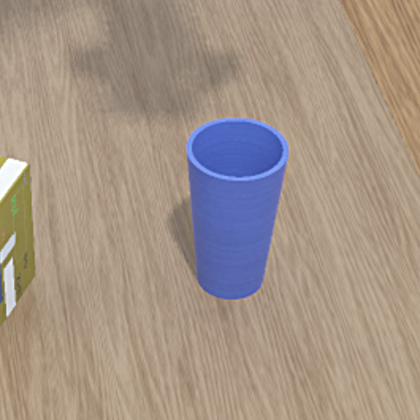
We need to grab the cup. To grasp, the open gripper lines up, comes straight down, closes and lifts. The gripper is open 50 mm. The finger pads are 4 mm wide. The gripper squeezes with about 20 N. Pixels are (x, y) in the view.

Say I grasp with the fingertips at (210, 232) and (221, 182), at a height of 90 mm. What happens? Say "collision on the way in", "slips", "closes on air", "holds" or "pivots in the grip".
holds
